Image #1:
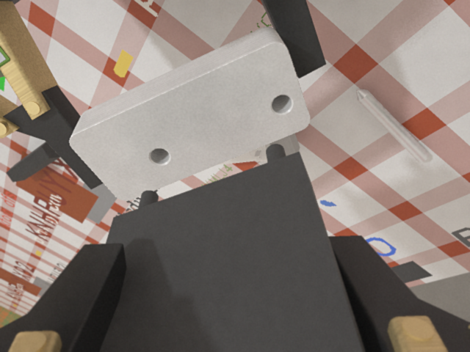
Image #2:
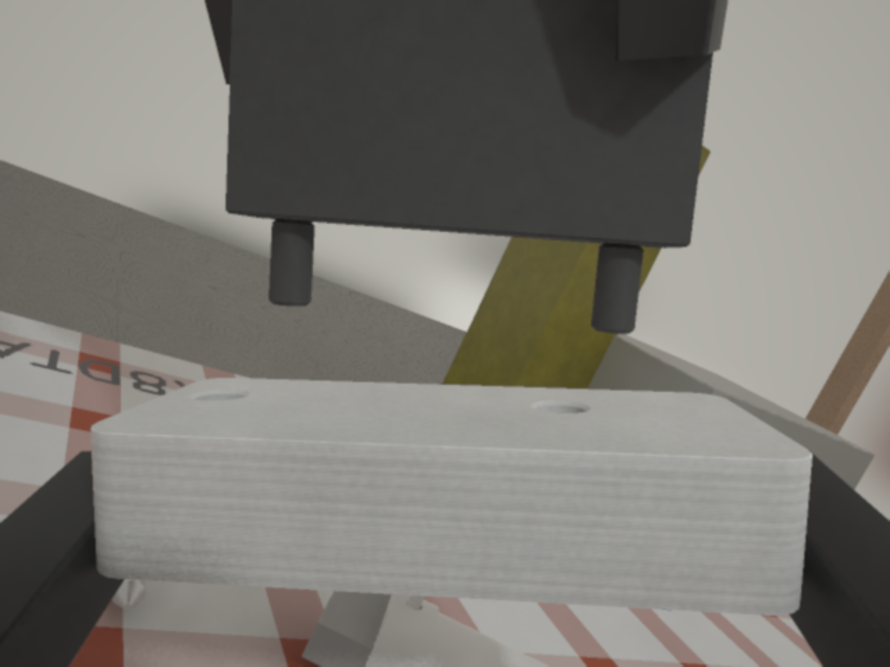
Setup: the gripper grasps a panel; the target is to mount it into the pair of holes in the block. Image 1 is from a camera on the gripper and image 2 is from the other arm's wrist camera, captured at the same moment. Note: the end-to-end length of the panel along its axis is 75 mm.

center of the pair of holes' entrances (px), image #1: (218, 131)
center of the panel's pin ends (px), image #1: (209, 173)
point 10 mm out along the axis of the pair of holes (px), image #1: (220, 148)
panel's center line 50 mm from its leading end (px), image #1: (207, 317)
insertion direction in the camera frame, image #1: [-0.10, -0.62, 0.78]
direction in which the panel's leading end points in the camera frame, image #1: [-0.04, -0.64, 0.77]
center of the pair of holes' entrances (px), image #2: (387, 400)
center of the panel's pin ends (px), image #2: (448, 318)
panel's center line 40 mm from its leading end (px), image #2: (471, 17)
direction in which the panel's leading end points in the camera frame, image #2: [-0.08, 0.99, 0.12]
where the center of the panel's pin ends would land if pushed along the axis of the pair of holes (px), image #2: (446, 391)
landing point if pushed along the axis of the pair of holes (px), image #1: (208, 155)

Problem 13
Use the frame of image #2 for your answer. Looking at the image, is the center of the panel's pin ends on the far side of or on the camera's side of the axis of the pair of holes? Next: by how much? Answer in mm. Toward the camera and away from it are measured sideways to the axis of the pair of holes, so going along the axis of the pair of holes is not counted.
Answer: far side, 6 mm

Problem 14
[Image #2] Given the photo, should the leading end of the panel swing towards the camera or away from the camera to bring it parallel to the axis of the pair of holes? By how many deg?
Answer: 0°

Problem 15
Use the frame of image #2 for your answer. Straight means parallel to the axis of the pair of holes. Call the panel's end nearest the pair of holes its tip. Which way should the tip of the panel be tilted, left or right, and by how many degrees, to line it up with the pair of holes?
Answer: Right, 3 degrees

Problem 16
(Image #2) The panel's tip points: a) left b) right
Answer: a

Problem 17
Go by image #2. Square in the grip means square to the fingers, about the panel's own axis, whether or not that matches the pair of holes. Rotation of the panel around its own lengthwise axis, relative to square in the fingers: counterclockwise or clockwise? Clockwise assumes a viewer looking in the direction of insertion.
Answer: counterclockwise
